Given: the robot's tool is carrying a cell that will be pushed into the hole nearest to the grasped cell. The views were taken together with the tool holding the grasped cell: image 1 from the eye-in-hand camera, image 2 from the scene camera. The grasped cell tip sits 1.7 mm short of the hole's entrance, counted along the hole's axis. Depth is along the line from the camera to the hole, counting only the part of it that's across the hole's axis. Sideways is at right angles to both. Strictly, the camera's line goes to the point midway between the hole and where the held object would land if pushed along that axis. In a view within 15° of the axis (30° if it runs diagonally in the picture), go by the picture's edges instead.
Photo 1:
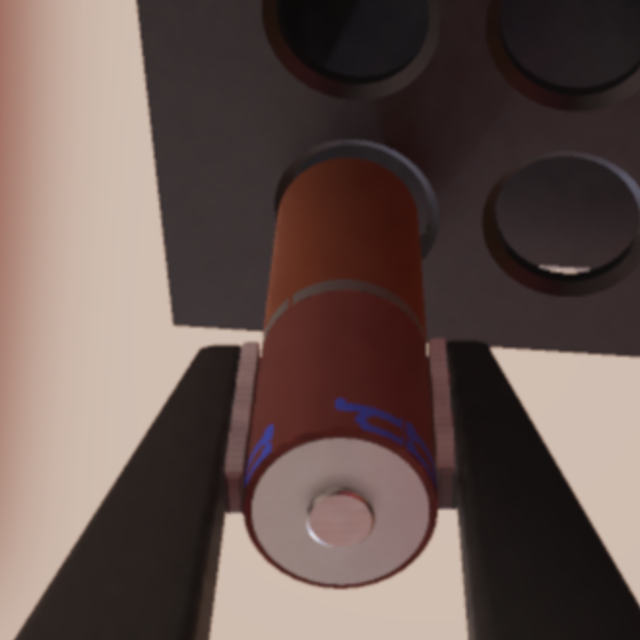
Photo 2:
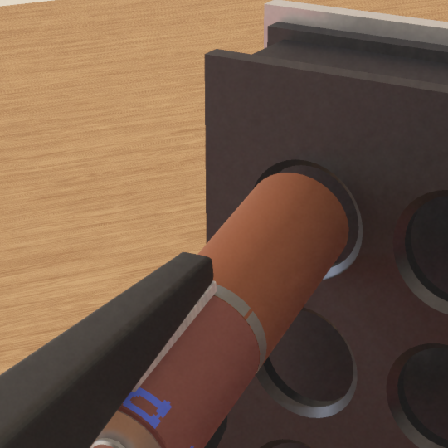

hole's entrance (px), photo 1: [356, 213]

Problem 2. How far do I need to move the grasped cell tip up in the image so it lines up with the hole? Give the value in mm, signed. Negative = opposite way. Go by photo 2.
-1

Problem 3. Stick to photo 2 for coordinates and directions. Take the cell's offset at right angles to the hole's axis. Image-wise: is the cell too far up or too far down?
Too far up
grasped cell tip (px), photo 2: [298, 219]
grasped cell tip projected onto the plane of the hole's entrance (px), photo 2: [303, 215]
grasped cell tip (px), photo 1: [348, 221]
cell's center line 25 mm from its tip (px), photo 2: [237, 297]

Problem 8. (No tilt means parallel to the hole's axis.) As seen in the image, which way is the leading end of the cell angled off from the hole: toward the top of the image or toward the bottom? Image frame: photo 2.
top

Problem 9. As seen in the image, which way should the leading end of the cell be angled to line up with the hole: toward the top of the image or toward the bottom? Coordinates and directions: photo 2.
bottom
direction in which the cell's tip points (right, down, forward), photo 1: [-0.03, -0.46, 0.89]
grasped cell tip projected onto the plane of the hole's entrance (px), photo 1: [350, 215]
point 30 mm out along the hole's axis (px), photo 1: [314, 345]
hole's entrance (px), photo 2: [304, 220]
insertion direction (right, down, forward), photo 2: [0.55, -0.32, 0.77]
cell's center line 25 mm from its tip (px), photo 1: [345, 311]
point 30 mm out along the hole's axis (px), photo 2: [211, 284]

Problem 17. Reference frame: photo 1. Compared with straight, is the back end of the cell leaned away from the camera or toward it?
Toward the camera

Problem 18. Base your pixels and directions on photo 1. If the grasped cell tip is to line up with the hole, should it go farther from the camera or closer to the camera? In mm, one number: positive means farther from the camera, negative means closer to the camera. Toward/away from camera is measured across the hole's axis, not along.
0

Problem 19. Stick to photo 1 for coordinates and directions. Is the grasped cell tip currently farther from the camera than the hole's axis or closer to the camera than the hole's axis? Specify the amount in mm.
0 mm

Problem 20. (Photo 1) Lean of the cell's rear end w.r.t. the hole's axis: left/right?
right

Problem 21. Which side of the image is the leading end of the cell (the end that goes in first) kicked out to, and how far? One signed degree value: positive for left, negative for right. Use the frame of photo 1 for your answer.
7°
